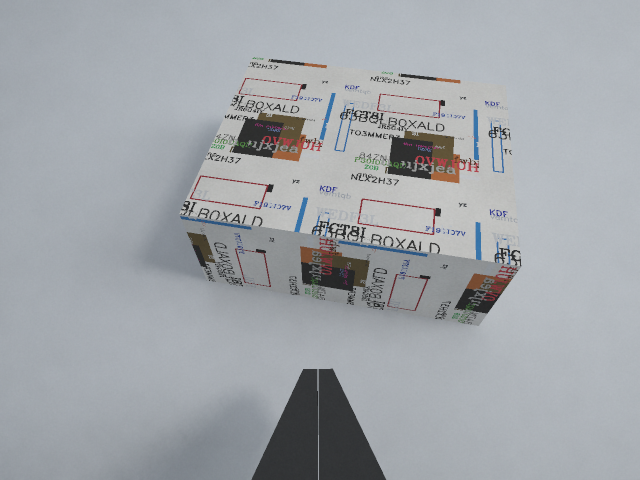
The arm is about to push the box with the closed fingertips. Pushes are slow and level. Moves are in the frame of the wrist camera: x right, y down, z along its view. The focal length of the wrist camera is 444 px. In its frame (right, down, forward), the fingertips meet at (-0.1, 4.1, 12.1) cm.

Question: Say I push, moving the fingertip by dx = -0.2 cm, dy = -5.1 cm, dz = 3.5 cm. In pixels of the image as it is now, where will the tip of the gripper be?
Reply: (313, 214)

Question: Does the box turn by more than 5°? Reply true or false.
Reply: true

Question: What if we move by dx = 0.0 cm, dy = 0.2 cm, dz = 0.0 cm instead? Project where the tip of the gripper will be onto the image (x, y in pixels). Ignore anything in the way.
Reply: (318, 397)
